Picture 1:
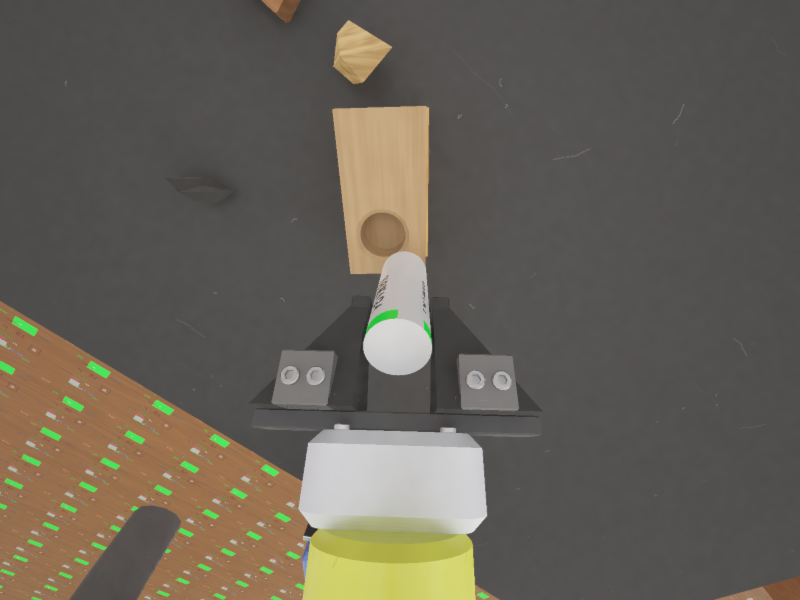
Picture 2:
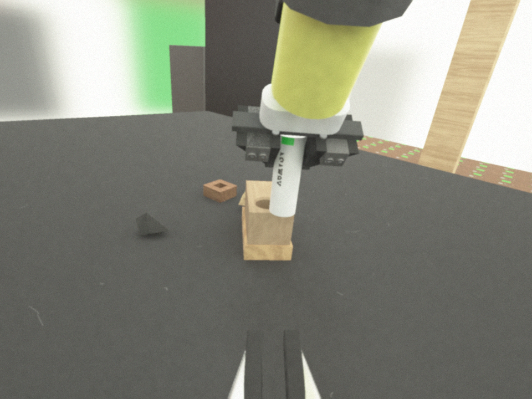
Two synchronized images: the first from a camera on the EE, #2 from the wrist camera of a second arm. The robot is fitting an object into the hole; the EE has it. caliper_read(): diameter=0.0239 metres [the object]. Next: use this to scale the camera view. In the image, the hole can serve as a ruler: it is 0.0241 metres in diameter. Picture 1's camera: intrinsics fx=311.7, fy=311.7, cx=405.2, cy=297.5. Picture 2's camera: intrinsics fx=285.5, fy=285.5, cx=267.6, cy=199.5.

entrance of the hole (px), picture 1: x=382, y=236
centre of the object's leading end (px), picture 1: x=404, y=272
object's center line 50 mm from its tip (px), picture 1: x=400, y=318
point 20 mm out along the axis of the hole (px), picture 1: x=378, y=247
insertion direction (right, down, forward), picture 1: [0.03, -0.45, 0.89]
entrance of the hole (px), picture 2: x=267, y=202
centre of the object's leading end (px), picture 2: x=282, y=210
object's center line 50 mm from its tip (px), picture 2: x=288, y=158
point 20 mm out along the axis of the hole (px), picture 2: x=269, y=183
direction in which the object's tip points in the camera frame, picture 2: [-0.09, 0.90, 0.42]
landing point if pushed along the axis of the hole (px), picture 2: x=281, y=212
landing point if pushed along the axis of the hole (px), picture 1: x=404, y=271

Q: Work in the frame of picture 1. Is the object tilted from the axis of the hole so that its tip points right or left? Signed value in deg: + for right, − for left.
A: 0

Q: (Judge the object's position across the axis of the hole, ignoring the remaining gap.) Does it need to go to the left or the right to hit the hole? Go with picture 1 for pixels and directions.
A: left

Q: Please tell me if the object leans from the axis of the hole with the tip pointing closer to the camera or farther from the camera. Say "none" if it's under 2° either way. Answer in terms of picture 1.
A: none

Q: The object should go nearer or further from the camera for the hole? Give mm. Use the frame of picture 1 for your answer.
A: Nearer, 16.8 mm.

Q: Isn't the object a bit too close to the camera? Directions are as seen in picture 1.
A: No

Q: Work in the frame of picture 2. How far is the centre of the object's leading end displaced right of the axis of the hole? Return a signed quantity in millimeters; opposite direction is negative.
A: 14.3

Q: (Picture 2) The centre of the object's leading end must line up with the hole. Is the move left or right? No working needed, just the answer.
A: left
